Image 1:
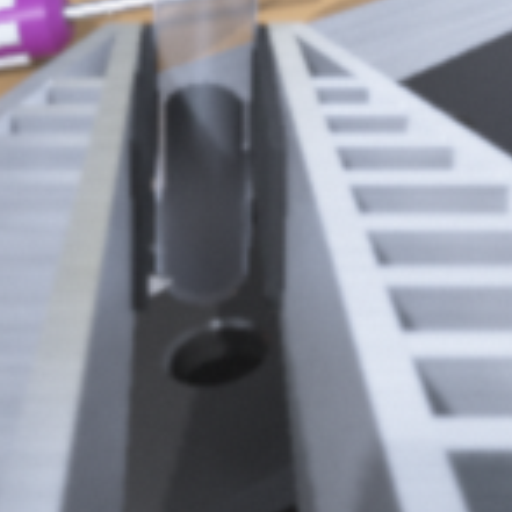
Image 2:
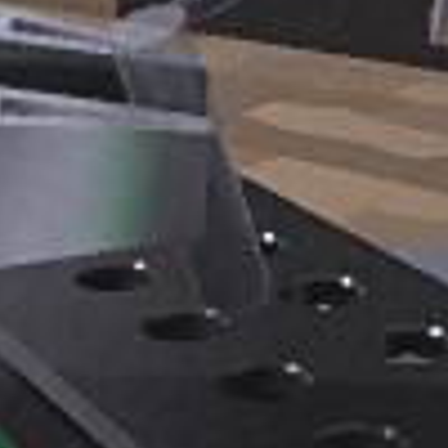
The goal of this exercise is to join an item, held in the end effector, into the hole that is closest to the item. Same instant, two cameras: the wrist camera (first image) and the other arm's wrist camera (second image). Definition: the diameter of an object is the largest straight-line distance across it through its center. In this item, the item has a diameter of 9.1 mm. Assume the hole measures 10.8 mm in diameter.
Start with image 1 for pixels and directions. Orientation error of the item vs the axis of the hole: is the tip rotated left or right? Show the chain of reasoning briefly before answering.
Tip at (203, 275)
30 mm back along its center line: (204, 42)
If it were straight, that would be at (134, 11)
The difference has a component of 59.1 px right
At about 10.84 px/mm, that's 59.1 / 10.84 = 5.5 mm
Its top leans asin(5.5 / 30) = 11° that way, so its tip points left
So: Left

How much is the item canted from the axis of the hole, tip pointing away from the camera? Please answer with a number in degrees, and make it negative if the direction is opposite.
15

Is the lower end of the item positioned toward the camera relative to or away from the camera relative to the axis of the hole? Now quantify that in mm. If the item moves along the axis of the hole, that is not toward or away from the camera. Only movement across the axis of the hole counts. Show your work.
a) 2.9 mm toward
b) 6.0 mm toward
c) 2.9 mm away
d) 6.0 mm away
Image 1: tip at (203, 275), hole at (216, 352)
Image 2: tip at (237, 299), hole at (263, 381)
Let g be the gap along the axis, d the offset away from image 1's camera, and s the offset to the right in image 1
s ≈ 0.7 mm
In image 1 it looks 7.9 mm out along the axis: 0.82 g + 0.57 d = 7.9
In image 2 it looks -2.8 mm across the axis (right is positive): 0.99 d + 0.16 s = -2.8
Solving: g = 11.7 mm, d = -2.9 mm
So: a
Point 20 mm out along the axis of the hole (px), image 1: (175, 194)
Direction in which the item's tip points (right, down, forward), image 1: [0.00, 0.77, 0.64]
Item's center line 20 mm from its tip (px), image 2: (192, 165)
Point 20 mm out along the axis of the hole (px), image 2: (257, 232)
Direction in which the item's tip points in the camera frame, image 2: [0.29, 0.80, 0.53]
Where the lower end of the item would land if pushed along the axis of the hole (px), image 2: (240, 385)
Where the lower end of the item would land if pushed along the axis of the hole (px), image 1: (226, 366)

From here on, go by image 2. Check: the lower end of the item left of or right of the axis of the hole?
Left
